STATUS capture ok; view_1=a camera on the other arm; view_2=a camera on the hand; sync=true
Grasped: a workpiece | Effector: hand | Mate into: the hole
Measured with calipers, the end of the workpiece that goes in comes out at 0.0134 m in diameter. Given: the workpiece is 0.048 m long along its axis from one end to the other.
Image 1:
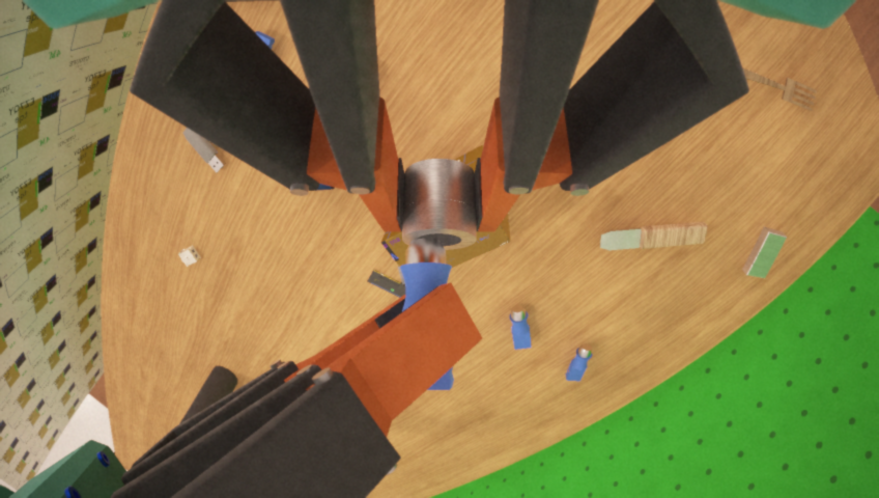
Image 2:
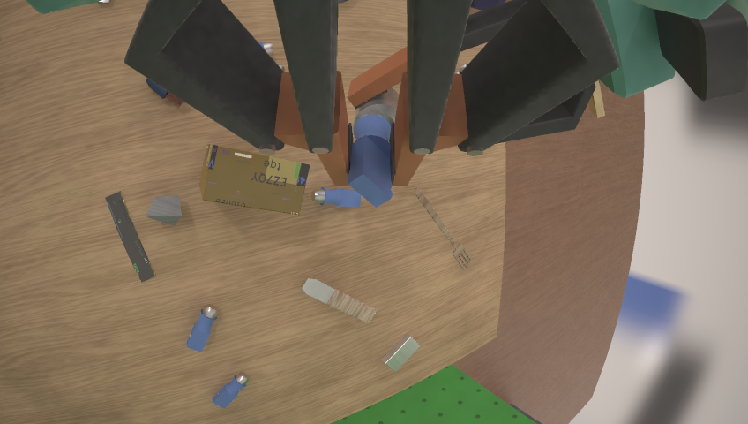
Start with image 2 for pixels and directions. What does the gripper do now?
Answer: Swing the workpiece's rear end 2° closer to the camera, pivoting on its tip. Move the workpiece 3 mm right and 4 mm farther from the camera. Then slide it straight in.
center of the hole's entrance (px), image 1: (439, 240)
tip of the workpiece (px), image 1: (425, 241)
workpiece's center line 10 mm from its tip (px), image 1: (425, 271)
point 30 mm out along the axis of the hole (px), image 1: (438, 331)
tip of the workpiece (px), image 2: (373, 121)
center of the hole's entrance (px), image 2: (379, 127)
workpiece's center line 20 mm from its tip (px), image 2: (371, 146)
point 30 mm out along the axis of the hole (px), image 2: (380, 164)
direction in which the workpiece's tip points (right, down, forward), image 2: [0.02, -0.72, 0.70]
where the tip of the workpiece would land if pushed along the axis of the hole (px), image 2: (373, 121)
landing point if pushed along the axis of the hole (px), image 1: (425, 240)
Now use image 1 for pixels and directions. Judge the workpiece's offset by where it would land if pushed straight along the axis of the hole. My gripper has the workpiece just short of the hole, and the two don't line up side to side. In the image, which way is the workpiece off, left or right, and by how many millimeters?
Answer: Left, 5 mm
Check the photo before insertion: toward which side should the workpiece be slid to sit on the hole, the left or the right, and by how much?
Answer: The right, 5 mm
